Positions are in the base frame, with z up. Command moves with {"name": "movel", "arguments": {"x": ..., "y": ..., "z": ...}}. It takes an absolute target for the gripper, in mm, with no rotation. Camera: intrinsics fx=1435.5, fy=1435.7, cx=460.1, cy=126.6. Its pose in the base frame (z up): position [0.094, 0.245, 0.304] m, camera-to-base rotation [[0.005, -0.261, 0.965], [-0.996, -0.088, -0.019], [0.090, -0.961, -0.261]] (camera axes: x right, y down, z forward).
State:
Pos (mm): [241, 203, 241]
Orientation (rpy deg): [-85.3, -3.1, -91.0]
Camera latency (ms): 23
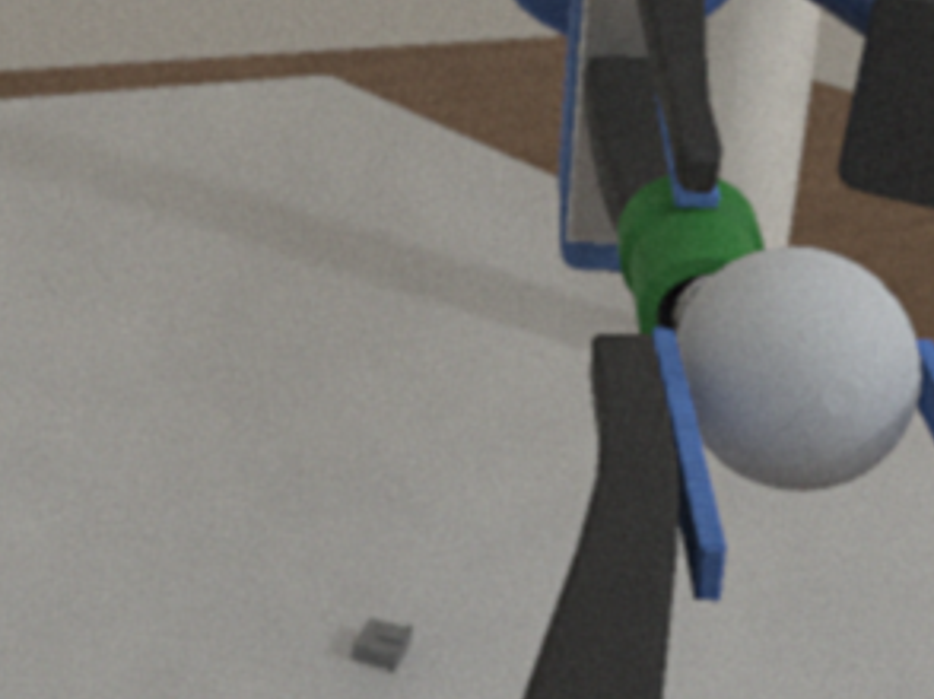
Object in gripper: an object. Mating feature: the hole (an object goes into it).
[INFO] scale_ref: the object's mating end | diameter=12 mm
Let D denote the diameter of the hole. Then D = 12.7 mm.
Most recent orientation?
[-85.3, -3.1, -91.0]
